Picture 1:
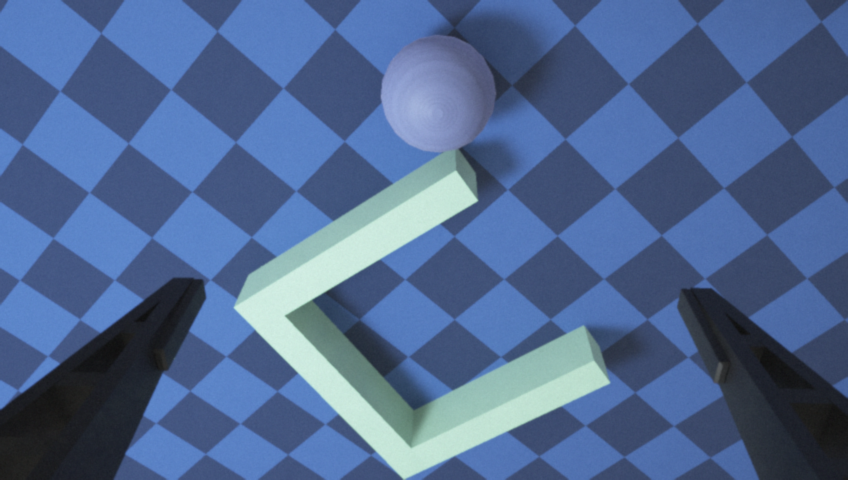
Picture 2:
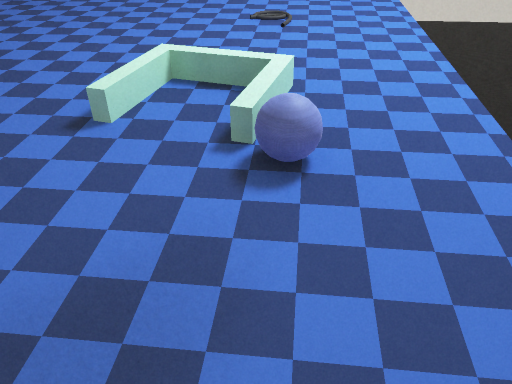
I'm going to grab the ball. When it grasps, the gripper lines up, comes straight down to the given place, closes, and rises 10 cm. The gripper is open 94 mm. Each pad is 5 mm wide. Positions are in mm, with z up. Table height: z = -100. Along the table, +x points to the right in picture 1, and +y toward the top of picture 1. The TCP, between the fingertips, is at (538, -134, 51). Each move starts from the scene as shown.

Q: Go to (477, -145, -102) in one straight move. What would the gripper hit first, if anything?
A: The ball

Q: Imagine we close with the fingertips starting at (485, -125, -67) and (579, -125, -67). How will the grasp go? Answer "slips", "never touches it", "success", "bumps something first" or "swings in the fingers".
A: slips

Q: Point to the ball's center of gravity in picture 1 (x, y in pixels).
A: (438, 94)

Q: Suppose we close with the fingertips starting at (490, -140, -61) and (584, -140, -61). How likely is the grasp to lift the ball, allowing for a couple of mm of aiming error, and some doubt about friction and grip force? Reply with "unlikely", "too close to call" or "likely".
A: unlikely

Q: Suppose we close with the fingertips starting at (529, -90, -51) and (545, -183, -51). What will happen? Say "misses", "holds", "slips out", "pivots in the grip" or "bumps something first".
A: misses

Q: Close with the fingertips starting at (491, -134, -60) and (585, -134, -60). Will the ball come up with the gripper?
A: No.

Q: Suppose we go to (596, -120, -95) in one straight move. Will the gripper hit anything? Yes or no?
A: Yes
